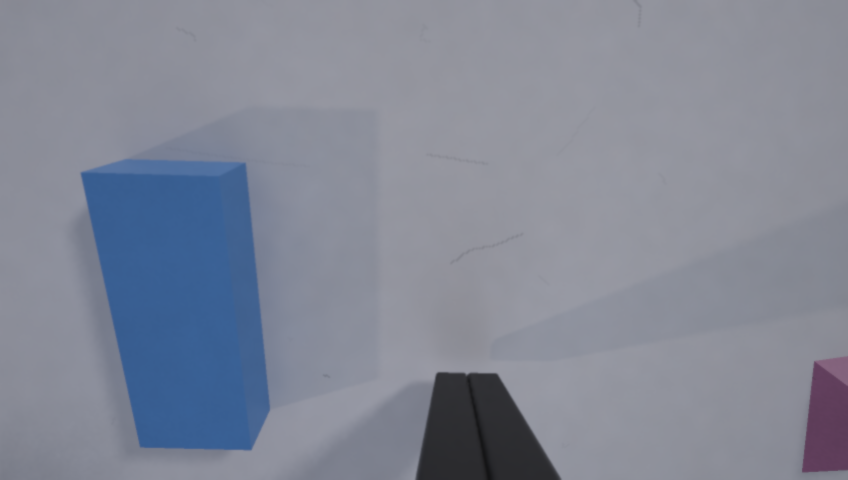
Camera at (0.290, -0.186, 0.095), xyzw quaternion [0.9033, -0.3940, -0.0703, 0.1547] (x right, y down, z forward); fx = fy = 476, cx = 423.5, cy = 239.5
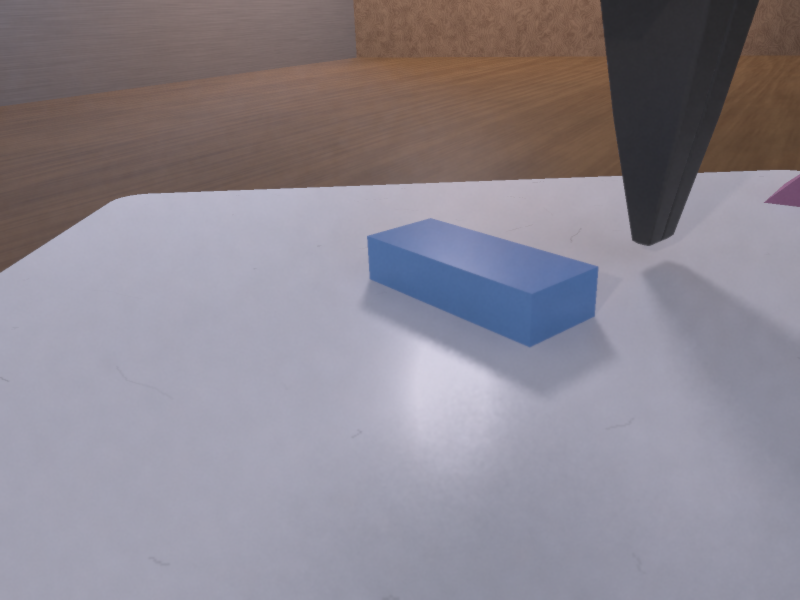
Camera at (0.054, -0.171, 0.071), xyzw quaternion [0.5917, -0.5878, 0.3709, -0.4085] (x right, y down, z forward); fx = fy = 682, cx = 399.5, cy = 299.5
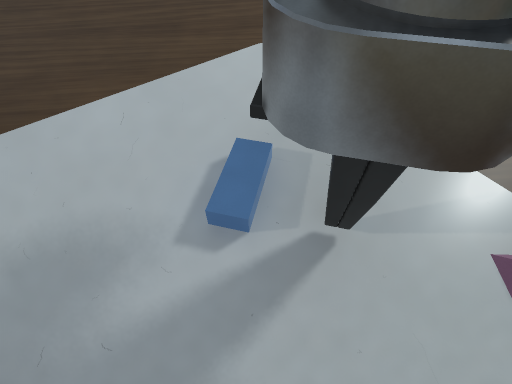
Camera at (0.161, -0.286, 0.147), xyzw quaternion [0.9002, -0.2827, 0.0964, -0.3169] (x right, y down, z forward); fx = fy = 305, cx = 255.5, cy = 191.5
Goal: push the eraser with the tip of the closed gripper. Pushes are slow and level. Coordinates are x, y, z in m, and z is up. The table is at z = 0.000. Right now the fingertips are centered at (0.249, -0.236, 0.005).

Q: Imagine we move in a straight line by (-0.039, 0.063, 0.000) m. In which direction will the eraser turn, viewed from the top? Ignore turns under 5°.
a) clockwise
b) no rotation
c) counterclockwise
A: a
